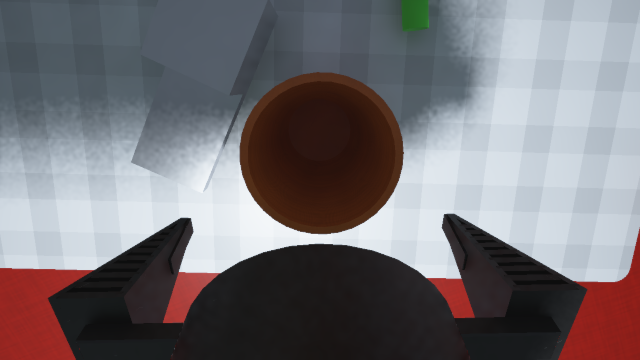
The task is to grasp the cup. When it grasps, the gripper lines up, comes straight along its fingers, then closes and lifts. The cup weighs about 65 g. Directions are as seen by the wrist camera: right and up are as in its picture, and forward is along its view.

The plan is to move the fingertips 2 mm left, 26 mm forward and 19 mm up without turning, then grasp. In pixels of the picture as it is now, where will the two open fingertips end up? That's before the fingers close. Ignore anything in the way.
(207, 174) and (420, 171)

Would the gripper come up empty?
No.

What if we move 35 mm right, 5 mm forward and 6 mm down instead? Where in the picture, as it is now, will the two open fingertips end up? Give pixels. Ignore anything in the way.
(284, 239) and (526, 235)

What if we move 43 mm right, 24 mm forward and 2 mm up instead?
(308, 213) and (522, 210)

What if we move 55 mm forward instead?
(226, 212) and (409, 209)

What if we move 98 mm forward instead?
(243, 206) and (394, 204)

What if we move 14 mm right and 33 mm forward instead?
(245, 216) and (450, 213)

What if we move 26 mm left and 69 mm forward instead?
(186, 210) and (357, 207)

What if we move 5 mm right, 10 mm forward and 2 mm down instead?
(212, 227) and (447, 223)

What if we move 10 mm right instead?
(219, 224) and (469, 220)
